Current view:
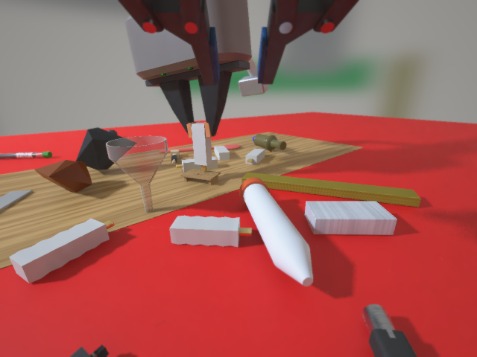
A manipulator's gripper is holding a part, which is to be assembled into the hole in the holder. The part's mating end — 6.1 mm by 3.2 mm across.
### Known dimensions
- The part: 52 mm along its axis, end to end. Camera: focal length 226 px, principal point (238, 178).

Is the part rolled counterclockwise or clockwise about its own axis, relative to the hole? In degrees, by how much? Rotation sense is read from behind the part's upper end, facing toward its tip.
Unclear from this view: probably between 60° clockwise and 26° counterclockwise. I'd look again from closer, or from another side.

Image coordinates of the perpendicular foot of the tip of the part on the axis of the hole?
(199, 172)

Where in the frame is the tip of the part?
(204, 170)

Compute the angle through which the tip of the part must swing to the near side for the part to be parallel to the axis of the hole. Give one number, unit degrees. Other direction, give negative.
0

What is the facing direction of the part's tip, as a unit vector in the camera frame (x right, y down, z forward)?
[0.01, 0.94, 0.35]

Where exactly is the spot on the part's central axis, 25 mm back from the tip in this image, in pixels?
(202, 149)

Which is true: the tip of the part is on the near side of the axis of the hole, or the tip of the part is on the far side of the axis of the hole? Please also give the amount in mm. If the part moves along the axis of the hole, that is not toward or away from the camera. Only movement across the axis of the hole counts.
Unclear from this view: probably between 3.0 mm to the far side and 18.0 mm to the far side. A closer look or another angle would help.

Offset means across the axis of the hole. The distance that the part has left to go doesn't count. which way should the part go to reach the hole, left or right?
left

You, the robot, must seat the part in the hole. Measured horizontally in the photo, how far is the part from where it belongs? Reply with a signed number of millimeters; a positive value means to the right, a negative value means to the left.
+5.1 mm

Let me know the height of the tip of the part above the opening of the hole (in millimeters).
1.8

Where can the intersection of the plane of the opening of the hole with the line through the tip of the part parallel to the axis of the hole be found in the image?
(204, 172)

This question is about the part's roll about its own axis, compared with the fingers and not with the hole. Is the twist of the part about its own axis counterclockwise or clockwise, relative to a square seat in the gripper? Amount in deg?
Hard to tell from this view: somewhere between 31° clockwise and 55° counterclockwise. A closer look or another angle would help.

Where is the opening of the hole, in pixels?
(199, 174)
